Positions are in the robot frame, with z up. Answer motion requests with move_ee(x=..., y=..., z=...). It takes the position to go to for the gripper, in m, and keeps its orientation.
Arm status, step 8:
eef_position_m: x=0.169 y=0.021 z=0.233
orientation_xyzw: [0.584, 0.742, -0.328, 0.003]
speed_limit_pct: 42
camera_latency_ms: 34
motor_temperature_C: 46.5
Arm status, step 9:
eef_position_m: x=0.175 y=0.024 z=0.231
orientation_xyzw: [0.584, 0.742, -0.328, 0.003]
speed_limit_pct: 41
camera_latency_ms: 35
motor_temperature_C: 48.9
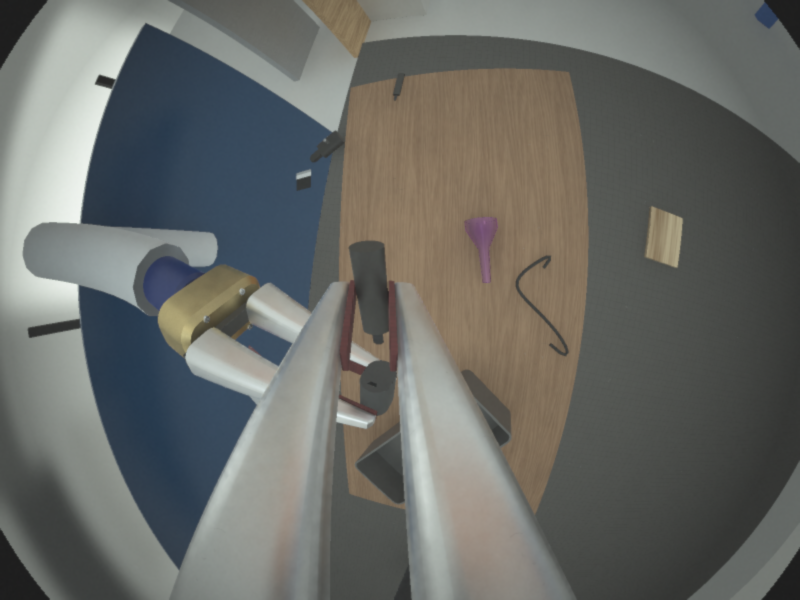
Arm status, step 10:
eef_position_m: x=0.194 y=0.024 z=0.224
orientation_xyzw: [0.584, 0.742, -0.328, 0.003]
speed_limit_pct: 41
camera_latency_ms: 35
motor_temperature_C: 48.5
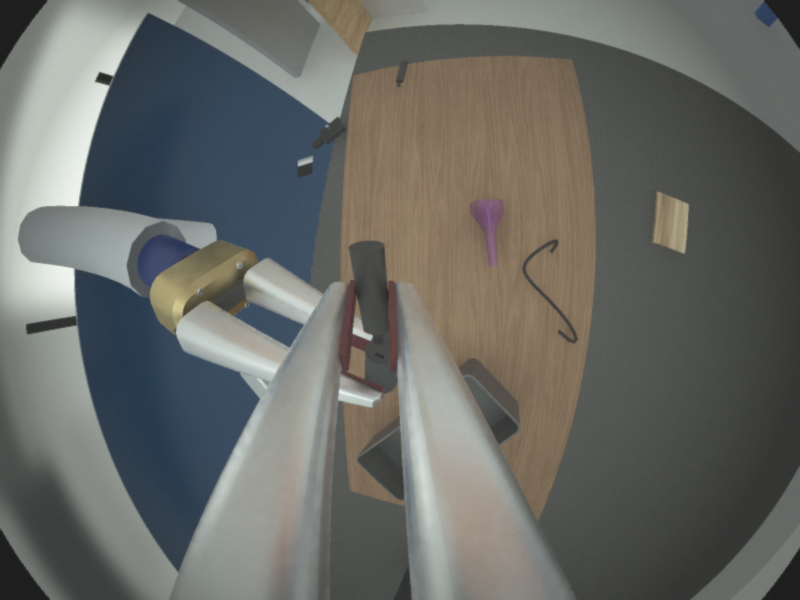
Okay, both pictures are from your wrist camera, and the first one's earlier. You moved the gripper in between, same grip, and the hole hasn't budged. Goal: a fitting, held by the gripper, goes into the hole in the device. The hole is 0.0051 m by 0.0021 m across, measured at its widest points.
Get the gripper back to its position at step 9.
move_ee(x=0.175, y=0.024, z=0.231)
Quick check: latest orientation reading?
[0.584, 0.742, -0.328, 0.003]
